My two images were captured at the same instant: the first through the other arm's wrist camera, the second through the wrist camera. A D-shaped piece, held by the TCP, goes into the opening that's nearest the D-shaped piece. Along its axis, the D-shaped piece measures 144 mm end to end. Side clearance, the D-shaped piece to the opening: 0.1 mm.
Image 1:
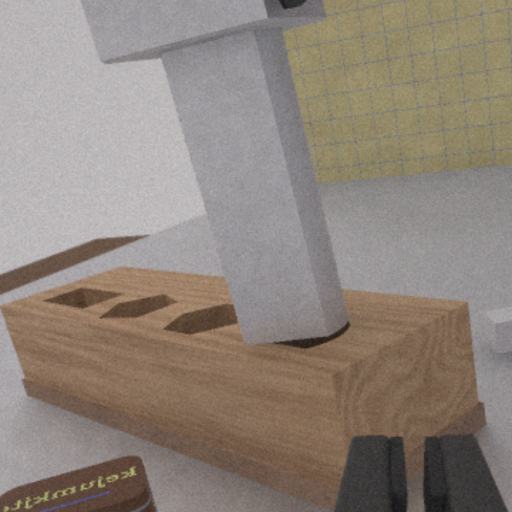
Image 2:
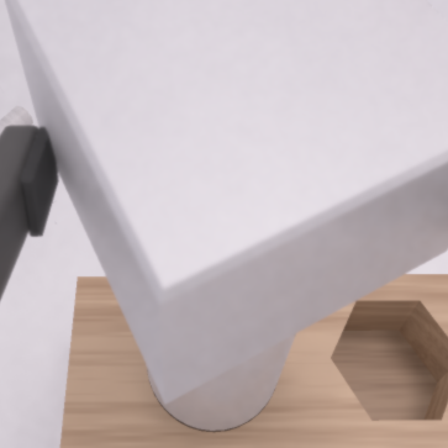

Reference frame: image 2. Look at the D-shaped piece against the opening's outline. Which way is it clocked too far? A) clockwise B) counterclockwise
B
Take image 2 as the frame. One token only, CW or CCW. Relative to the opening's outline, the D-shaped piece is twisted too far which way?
CCW
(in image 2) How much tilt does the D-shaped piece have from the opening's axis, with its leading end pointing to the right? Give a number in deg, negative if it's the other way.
-2
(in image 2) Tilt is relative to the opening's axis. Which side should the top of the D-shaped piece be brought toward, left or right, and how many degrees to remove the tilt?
Left, 2°
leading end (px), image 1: (296, 329)
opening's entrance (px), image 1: (297, 332)
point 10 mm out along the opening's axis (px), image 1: (291, 307)
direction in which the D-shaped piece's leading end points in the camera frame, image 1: [0.21, 0.90, 0.38]
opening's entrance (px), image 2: (213, 358)
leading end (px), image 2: (213, 357)
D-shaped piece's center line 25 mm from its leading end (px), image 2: (216, 329)
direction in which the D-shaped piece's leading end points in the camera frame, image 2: [-0.03, 0.62, 0.79]
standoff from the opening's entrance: 1.3 mm
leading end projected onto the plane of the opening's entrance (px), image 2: (213, 359)
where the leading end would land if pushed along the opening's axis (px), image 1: (297, 332)
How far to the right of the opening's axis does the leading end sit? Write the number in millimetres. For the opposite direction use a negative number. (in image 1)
0.0
